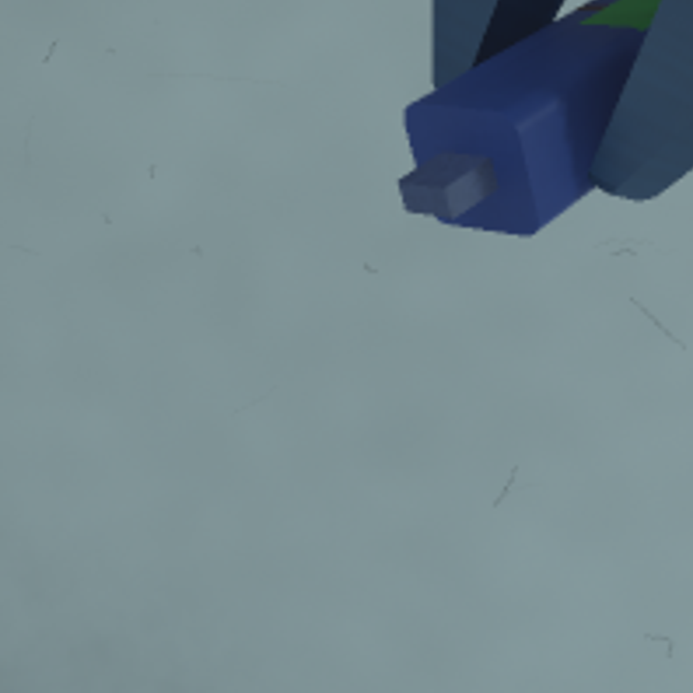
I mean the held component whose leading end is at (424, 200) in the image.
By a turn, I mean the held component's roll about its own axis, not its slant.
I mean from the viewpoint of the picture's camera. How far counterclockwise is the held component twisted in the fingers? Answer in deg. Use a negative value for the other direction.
+23
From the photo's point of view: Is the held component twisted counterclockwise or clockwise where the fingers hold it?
Counterclockwise
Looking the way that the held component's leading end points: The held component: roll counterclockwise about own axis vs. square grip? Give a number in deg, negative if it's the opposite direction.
-23
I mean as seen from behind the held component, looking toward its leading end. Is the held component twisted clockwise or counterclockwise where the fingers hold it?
Clockwise
